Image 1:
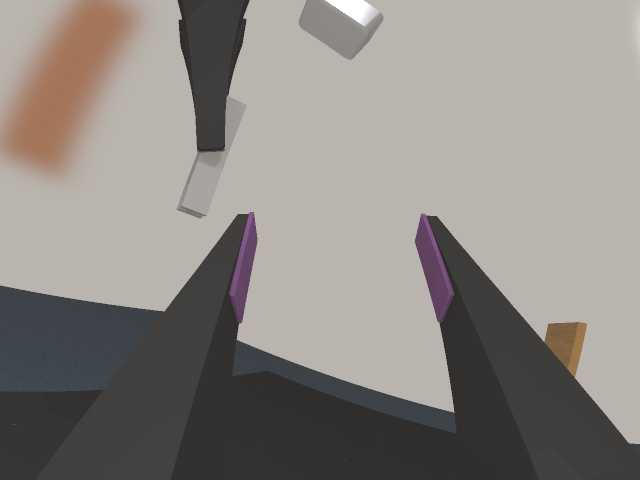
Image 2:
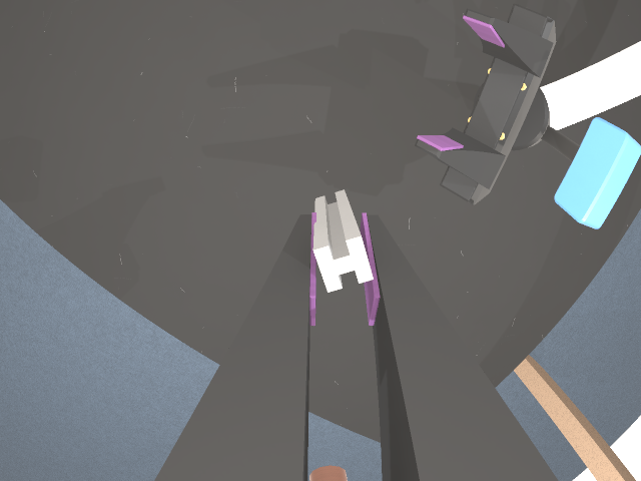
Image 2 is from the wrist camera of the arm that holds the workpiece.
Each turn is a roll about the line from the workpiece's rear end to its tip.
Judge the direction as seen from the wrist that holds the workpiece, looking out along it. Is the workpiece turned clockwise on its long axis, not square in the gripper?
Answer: No
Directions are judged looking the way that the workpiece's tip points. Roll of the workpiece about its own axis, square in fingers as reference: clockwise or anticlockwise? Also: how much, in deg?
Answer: Anticlockwise, 18°
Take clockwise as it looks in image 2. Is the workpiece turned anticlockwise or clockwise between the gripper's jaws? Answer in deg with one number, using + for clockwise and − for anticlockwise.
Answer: -18
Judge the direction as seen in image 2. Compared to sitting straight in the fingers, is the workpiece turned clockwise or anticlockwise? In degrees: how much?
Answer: Anticlockwise, 18°
